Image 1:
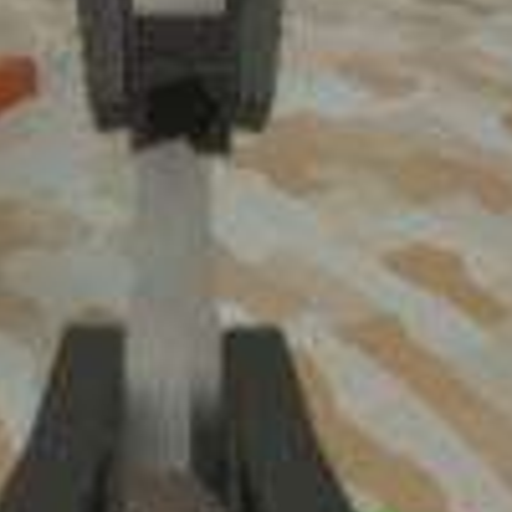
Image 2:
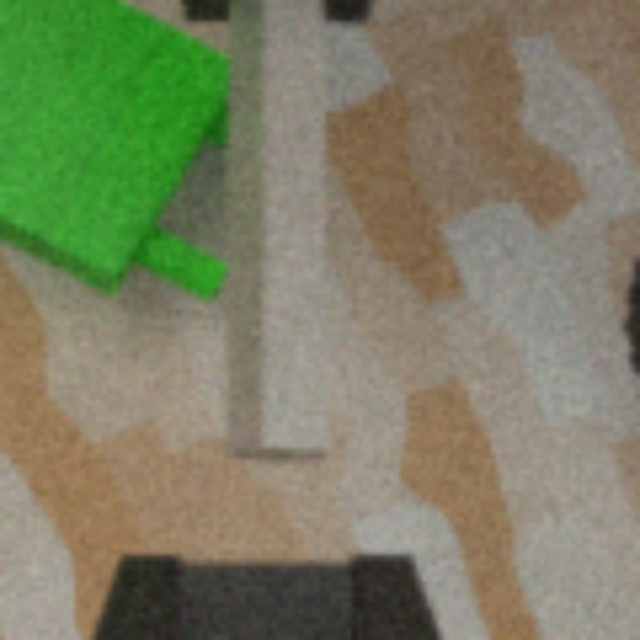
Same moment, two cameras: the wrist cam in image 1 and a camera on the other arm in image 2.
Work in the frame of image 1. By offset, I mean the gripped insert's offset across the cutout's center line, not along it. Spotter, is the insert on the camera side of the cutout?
No
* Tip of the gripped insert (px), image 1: (171, 171)
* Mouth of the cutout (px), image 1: (181, 112)
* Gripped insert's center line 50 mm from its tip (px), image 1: (170, 368)
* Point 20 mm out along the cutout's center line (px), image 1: (182, 167)
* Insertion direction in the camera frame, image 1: [0.01, -0.65, 0.76]
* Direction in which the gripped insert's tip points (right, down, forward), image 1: [0.01, -0.65, 0.76]
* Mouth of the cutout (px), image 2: (266, 565)
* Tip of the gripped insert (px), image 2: (281, 455)
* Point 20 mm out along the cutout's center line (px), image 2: (266, 369)
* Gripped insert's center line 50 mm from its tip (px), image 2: (280, 25)
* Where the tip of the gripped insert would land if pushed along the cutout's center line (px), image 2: (281, 567)
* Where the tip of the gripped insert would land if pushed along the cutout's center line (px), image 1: (171, 138)
